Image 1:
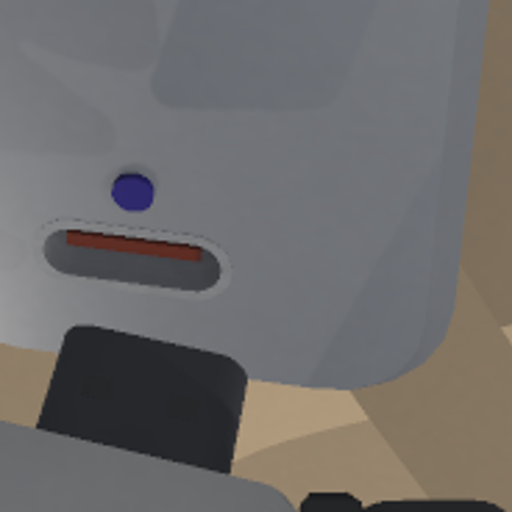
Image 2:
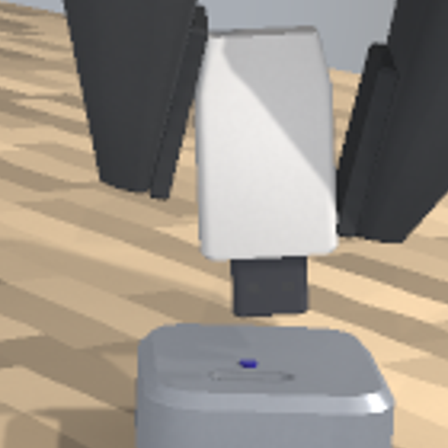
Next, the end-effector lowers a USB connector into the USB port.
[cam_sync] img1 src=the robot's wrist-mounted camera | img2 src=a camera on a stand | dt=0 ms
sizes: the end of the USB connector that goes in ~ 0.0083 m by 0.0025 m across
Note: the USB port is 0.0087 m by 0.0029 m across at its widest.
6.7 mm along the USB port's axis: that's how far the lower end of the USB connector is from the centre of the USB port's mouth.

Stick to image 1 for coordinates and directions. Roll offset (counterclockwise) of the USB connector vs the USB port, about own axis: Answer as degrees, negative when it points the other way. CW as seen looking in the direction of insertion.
-0.6

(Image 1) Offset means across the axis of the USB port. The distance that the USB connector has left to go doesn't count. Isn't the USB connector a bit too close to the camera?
Yes

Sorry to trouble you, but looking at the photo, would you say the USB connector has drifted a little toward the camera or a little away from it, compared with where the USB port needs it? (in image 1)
toward

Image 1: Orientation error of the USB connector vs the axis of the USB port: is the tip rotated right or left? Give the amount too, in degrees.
5.2 degrees right

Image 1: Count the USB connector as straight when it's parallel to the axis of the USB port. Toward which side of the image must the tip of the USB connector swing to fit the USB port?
Left

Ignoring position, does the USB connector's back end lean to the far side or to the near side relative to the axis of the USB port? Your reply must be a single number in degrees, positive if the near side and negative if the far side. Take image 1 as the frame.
-3.5

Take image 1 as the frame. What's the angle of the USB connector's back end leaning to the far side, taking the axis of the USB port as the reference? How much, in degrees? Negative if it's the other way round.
+3.5

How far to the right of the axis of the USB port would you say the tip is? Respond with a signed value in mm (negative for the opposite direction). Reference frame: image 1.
+1.8

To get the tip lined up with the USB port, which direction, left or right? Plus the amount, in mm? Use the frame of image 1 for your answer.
1.8 mm left
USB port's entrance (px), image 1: (131, 259)
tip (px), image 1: (155, 355)
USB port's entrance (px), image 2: (251, 376)
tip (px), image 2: (270, 313)
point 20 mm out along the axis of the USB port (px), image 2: (261, 194)
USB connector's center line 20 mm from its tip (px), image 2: (264, 133)
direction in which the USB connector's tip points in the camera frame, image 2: [0.04, 0.99, 0.14]
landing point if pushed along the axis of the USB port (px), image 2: (267, 373)
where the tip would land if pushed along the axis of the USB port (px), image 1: (171, 245)
